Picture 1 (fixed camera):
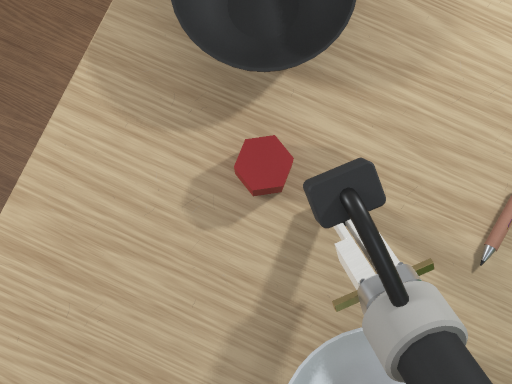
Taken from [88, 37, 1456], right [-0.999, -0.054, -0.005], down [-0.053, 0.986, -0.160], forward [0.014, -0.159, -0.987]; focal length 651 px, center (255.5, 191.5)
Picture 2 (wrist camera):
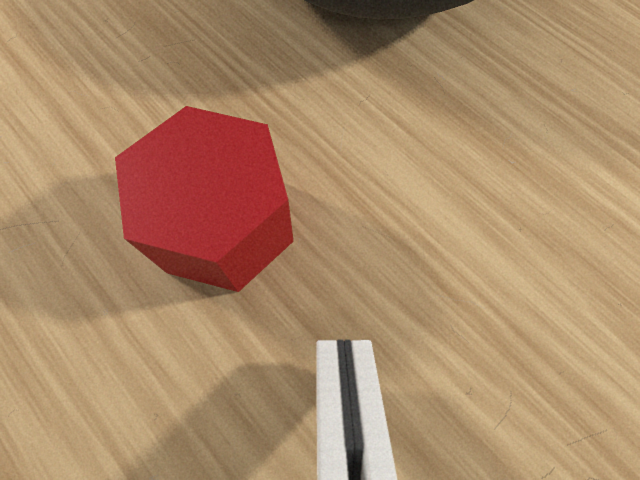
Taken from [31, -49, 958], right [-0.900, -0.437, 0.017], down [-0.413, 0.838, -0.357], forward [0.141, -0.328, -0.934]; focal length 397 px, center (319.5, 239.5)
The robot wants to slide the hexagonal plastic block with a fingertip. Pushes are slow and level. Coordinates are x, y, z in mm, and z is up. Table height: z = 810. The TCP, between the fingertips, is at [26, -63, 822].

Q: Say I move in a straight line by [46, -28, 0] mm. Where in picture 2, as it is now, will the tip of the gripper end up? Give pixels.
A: [261, 230]

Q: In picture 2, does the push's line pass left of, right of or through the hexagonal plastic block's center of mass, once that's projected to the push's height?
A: Right of it

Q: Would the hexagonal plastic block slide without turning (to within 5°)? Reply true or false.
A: false

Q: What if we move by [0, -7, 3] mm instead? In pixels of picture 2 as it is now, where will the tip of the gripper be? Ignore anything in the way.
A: [351, 337]
